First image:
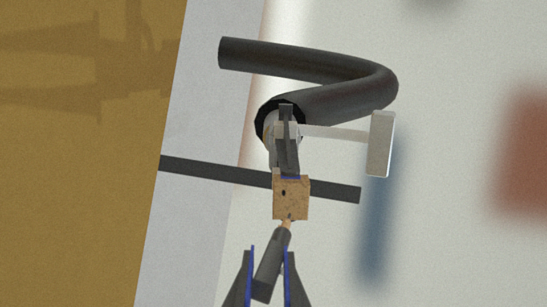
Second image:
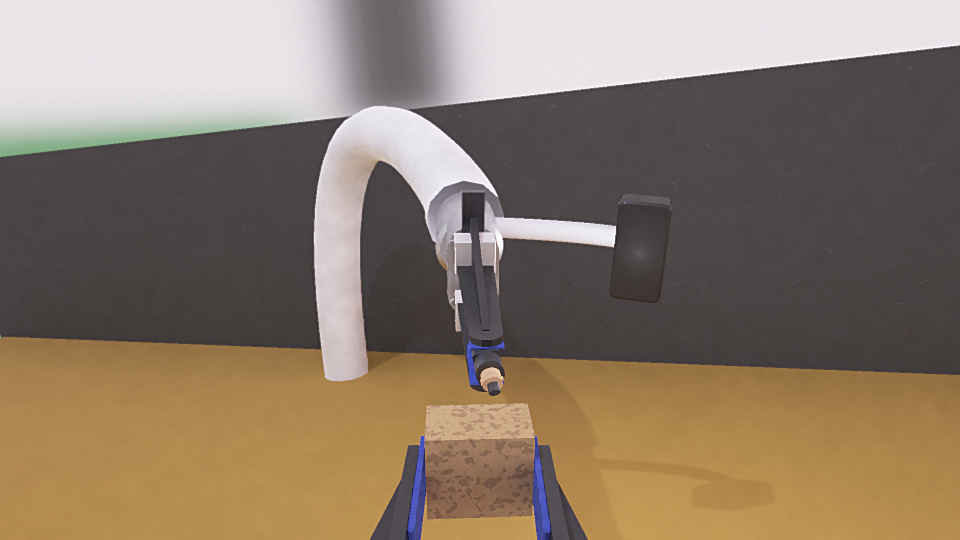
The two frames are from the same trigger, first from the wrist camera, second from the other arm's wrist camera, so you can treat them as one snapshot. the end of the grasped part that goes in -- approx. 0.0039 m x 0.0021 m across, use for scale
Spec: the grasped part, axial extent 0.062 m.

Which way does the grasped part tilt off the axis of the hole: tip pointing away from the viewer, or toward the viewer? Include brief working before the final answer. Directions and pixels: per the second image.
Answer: Tip at (494, 392)
50 mm back along its center line: (485, 353)
If it were straight, that would be at (485, 325)
The difference has a component of 26.2 px away from the viewer
At about 2.27 px/mm, that's 26.2 / 2.27 = 11.5 mm
Its back end leans asin(11.5 / 50) = 13° that way, so its tip points toward the viewer
Answer: toward

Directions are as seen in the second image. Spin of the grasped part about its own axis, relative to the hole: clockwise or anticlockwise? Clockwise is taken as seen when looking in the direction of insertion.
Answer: clockwise

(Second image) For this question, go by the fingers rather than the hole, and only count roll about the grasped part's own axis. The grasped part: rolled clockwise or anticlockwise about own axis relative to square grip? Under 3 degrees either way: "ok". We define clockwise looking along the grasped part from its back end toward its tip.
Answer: clockwise

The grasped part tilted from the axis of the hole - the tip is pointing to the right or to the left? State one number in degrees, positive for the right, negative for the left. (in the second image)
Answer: 2

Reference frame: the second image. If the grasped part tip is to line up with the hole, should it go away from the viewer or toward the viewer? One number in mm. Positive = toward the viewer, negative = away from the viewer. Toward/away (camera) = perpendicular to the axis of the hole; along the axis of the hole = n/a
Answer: -2.3

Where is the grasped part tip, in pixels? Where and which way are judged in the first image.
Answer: (289, 215)

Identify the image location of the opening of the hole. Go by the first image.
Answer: (283, 192)

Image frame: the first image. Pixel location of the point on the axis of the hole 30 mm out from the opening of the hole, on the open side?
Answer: (285, 216)

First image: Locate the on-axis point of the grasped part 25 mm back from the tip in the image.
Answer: (280, 240)

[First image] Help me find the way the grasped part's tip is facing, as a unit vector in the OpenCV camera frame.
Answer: [0.23, -0.32, 0.92]

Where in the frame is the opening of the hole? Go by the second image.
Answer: (502, 455)

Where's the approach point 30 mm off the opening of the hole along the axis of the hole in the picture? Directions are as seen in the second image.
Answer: (494, 396)

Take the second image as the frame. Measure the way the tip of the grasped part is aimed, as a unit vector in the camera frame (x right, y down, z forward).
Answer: [0.05, 0.10, -0.99]

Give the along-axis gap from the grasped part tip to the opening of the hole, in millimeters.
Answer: 28.3

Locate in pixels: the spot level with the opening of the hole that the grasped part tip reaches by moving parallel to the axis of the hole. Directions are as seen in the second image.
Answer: (501, 448)

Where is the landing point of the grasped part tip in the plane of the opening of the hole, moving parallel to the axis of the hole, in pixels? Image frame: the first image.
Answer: (287, 193)

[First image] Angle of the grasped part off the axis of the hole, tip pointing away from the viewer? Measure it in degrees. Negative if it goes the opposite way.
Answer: 1

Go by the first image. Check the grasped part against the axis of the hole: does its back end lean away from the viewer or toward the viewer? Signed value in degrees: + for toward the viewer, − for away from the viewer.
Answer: 1
